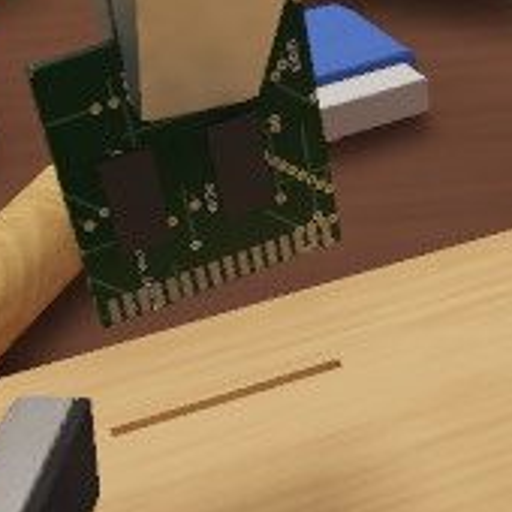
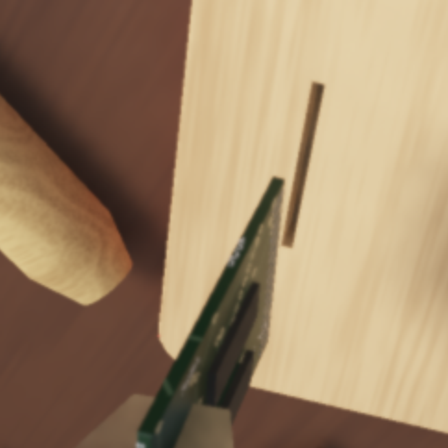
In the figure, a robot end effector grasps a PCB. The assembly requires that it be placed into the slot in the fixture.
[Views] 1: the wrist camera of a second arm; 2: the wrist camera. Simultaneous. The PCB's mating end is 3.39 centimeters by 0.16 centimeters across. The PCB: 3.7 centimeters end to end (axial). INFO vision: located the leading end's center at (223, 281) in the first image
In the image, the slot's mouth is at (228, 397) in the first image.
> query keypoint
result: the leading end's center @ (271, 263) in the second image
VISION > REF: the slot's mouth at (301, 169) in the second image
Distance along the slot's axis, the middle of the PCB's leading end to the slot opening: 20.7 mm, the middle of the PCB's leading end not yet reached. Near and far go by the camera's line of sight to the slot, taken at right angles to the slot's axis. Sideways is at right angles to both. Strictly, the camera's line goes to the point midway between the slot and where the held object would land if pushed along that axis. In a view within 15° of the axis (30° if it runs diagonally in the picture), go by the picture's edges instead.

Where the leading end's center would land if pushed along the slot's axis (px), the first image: (239, 401)
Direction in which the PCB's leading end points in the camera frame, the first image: [0.12, 0.76, 0.64]

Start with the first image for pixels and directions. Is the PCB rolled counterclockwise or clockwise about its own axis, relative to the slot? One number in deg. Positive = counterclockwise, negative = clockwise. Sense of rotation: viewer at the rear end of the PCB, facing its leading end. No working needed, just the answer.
2.4

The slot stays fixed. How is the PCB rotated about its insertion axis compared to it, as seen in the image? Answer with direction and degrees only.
counterclockwise 2.4 degrees
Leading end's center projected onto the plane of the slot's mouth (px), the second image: (312, 167)
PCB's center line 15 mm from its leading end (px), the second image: (227, 354)
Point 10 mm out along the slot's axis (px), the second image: (282, 213)

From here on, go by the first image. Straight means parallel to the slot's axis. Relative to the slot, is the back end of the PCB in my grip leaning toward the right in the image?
No

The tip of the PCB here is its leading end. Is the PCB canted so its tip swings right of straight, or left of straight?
Right
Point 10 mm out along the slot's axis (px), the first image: (220, 341)

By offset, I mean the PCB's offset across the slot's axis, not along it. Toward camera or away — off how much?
1.2 mm toward the camera.
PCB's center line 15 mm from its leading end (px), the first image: (201, 184)
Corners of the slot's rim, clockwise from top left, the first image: (109, 428), (338, 358), (343, 366), (113, 437)

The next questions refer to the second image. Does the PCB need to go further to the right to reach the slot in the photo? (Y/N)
N

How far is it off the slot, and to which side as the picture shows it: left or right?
1.3 mm to the right
